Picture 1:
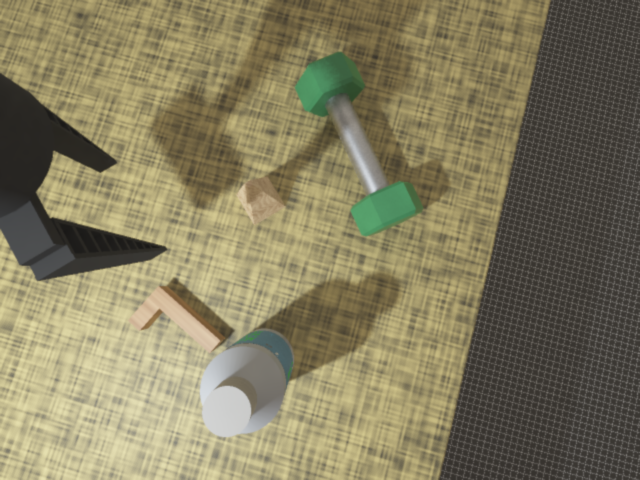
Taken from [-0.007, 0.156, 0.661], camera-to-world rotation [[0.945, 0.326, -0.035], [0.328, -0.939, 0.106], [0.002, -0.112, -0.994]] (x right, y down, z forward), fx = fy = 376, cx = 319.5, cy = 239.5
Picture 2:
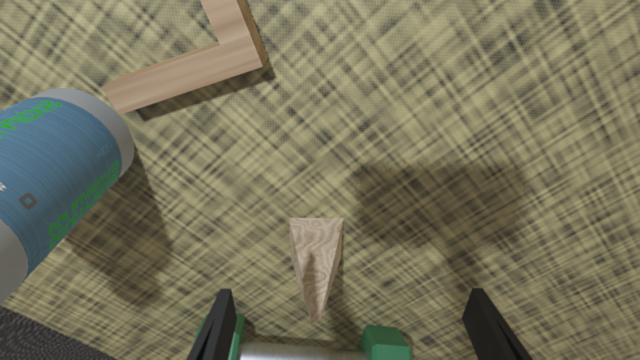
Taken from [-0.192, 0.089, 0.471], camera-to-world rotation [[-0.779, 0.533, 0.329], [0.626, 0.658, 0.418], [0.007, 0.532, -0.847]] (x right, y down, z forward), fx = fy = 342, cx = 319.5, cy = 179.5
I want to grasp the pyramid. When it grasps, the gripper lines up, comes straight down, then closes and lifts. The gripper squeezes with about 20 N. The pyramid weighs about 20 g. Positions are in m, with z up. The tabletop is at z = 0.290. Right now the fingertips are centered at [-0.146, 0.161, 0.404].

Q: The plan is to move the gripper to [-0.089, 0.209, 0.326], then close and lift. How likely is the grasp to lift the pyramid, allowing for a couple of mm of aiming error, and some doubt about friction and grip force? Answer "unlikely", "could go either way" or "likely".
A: likely

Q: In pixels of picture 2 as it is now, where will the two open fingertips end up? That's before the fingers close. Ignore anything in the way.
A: [253, 275] and [367, 275]

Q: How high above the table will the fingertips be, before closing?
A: 0.036 m
